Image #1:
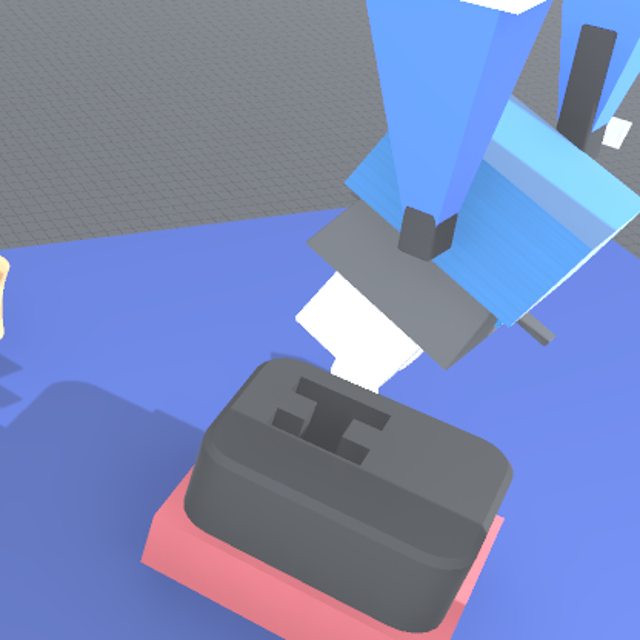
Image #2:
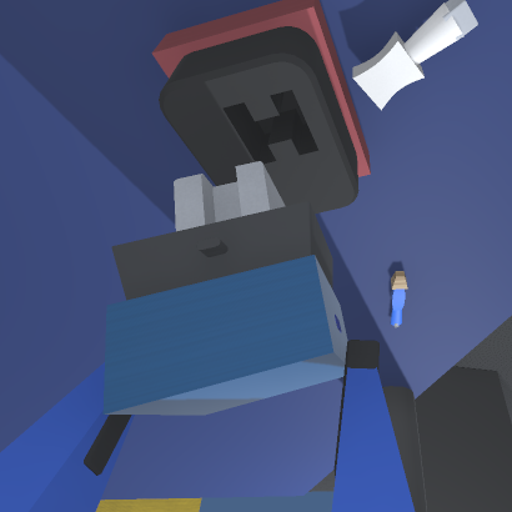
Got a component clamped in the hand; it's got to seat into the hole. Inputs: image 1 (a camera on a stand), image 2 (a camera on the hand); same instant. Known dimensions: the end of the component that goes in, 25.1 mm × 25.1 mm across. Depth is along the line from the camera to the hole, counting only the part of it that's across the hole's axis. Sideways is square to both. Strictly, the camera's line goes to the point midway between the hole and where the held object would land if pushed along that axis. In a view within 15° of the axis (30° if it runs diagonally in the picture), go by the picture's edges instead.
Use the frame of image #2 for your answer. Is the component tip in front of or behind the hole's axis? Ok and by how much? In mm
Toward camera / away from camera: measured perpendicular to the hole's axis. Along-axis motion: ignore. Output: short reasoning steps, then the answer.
Image #2: tip at (234, 191), hole at (273, 130)
Image #1: tip at (353, 341), hole at (329, 419)
Let g be the gap along the axis, d the offset away from image #2's camera, and s the offset to the right in image #2
s ≈ -7.3 mm
In image #2 it looks 21.5 mm out along the axis: 0.55 g + 0.83 d + 0.04 s = 21.5
In image #1 it looks 19.9 mm out along the axis: 0.81 g - 0.42 d + 0.42 s = 19.9
Solving: g = 31.2 mm, d = 5.6 mm
Final answer: behind, 5.6 mm
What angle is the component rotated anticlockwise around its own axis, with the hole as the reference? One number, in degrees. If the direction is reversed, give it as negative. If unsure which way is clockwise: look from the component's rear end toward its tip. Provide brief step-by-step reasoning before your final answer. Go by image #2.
Across its tip, its midline runs from (196, 200) to (272, 183)
Matched to the hole, that would run from (199, 202) to (270, 179)
So it's rolled about 9° clockwise
Final answer: -9
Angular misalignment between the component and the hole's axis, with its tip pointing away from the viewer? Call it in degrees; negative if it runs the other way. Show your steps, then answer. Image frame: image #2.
If it were straight, the component would be seen about 43° from end-on
It's seen about 56° from end-on
Its rear end leans 56 - 43 = 13° away from the viewer, so its tip points toward the viewer
Final answer: -13
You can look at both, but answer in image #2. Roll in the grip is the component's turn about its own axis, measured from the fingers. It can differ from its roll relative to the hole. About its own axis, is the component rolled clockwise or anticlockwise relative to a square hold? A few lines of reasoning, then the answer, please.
Across its tip, its midline runs from (196, 200) to (272, 183)
Square in the fingers, that would run from (195, 198) to (273, 184)
So it's rolled about 4° anticlockwise
Final answer: anticlockwise
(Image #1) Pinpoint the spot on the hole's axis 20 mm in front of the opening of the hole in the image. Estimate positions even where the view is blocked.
(352, 360)
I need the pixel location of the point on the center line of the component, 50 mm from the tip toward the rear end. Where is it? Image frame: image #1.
(499, 191)
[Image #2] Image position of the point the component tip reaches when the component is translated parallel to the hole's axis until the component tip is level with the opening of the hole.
(250, 135)
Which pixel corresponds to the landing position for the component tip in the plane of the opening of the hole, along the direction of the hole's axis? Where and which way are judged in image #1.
(316, 436)
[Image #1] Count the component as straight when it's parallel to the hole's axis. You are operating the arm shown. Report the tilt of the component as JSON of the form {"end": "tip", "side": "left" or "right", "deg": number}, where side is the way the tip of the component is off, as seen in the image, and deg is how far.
{"end": "tip", "side": "left", "deg": 20}
